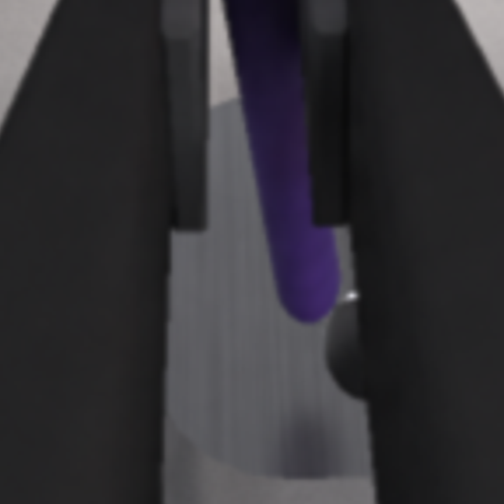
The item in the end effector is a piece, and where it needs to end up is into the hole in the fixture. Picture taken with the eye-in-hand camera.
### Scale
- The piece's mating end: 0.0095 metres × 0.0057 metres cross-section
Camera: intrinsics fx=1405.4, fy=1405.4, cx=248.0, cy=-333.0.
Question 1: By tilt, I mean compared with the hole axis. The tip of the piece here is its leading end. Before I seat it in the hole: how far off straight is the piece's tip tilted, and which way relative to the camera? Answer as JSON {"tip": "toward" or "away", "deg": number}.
{"tip": "away", "deg": 2}
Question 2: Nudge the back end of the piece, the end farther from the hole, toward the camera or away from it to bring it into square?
Away from it
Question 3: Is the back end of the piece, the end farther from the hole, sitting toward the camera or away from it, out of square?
Toward the camera
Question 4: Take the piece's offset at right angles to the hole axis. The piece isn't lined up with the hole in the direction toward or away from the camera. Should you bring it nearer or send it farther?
Farther
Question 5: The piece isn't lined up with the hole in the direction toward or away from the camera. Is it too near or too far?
Too near
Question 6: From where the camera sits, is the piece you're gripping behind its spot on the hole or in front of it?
In front
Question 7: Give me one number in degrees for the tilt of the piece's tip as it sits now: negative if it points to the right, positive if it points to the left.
-6°
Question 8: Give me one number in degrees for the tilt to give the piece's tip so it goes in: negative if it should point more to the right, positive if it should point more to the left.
+6°
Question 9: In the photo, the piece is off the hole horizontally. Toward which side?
The left side
